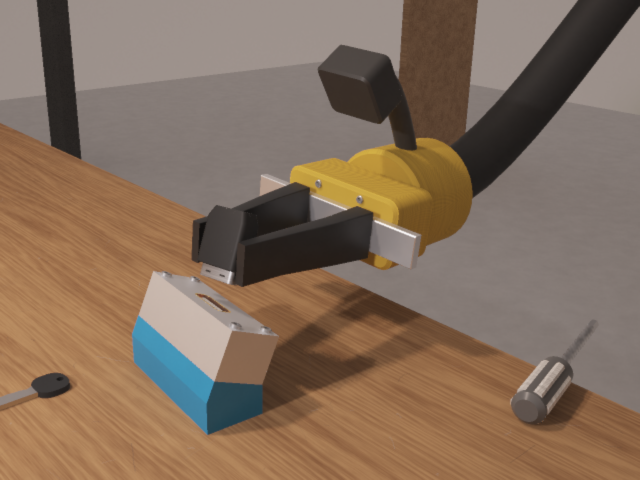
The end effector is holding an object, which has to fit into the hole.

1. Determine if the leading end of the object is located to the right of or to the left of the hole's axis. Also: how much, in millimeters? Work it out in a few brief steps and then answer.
Tip at (218, 279), hole at (212, 302)
Gap along the axis ≈ 13.4 mm
Pushed straight in, it lands at (210, 302)
Its miss has a component of 1.8 px to the left
Scale that way ≈ 1.85 px/mm
Offset = 1.8 / 1.85 = 1.0 mm
Answer: Left, 1.0 mm
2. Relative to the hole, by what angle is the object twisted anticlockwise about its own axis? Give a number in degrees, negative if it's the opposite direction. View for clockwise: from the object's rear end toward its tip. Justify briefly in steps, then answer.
Across its tip, its midline runs from (202, 274) to (234, 285)
Matched to the hole, that would run from (206, 275) to (231, 284)
So it's rolled about 11° anticlockwise
Answer: 11
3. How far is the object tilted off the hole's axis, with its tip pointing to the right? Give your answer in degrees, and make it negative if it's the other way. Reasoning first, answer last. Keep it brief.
Tip at (218, 279)
30 mm back along its center line: (231, 226)
If it were straight, that would be at (236, 227)
The difference has a component of 4.8 px to the left
At about 1.87 px/mm, that's 4.8 / 1.87 = 2.6 mm
Its rear end leans asin(2.6 / 30) = 5° that way, so its tip points to the right
Answer: 5
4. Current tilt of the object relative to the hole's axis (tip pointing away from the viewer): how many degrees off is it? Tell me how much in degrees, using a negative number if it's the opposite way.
-6
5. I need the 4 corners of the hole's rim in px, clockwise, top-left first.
(194, 293), (207, 295), (230, 312), (218, 310)
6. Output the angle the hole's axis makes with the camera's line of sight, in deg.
76°
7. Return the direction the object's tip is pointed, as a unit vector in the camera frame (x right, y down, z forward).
[-0.24, 0.97, 0.01]
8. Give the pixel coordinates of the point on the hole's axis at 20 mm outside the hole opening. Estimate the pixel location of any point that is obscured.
(224, 268)
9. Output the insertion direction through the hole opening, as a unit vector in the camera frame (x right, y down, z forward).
[-0.33, 0.94, 0.11]
